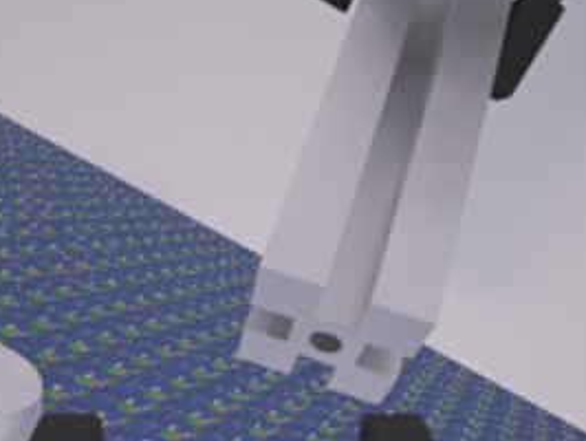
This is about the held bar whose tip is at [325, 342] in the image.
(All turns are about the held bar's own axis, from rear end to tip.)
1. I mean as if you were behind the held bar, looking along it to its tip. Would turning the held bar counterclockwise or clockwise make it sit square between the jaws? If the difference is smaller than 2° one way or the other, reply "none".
Counterclockwise
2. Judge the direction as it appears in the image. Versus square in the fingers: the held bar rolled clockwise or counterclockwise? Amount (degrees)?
7° counterclockwise
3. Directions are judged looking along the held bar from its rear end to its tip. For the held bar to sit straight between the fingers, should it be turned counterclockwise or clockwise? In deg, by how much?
7° counterclockwise
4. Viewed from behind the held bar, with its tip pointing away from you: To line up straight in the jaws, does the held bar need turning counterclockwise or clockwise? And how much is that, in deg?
7° counterclockwise
